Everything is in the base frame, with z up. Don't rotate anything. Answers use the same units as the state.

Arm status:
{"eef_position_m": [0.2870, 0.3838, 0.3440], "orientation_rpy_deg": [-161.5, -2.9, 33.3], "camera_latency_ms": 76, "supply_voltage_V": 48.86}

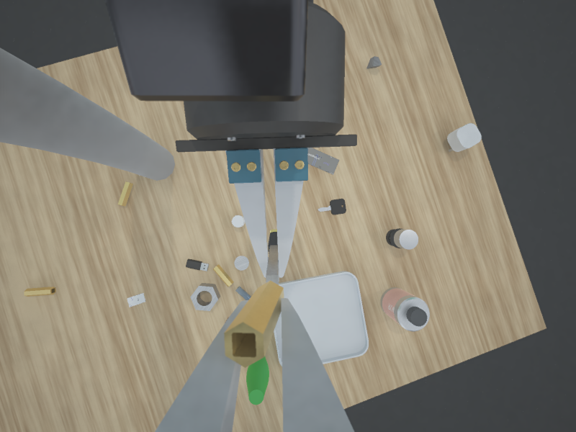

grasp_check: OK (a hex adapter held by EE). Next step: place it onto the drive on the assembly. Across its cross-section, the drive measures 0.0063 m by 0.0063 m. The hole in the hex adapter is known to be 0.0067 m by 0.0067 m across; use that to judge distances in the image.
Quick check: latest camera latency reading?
76 ms
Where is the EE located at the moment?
[0.2870, 0.3838, 0.3440]
